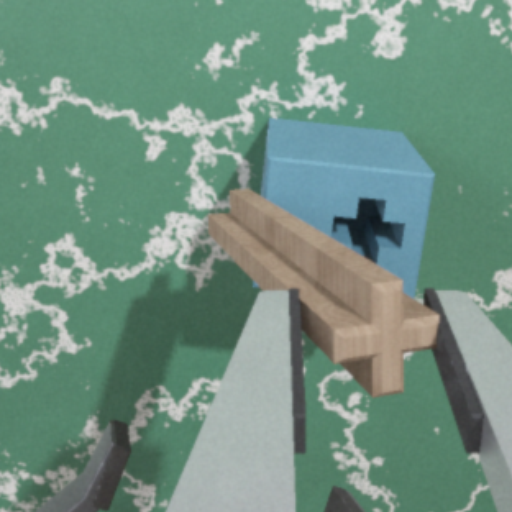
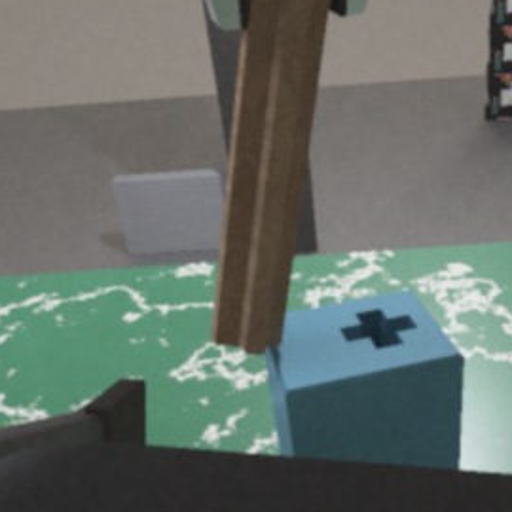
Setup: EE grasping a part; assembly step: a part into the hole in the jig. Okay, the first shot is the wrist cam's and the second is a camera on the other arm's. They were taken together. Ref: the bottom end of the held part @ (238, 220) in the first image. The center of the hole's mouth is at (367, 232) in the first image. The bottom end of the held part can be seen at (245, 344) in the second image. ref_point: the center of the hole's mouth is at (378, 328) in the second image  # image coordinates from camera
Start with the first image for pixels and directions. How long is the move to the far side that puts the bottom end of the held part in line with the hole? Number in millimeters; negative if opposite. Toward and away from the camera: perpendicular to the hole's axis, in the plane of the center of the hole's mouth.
9.6

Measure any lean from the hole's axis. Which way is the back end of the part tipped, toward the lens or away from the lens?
Toward the lens

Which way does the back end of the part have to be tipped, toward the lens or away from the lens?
Away from the lens

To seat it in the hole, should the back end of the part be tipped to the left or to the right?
left

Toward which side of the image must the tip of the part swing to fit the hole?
Right

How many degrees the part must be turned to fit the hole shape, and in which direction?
6° clockwise
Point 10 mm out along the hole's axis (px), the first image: (372, 244)
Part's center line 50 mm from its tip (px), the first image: (291, 262)
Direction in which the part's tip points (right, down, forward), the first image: [-0.30, -0.07, 0.95]
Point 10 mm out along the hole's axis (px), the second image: (377, 298)
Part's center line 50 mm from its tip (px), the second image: (267, 168)
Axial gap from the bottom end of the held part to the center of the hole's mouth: 2.9 mm
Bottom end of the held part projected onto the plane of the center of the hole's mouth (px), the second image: (247, 353)
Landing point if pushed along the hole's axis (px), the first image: (239, 217)
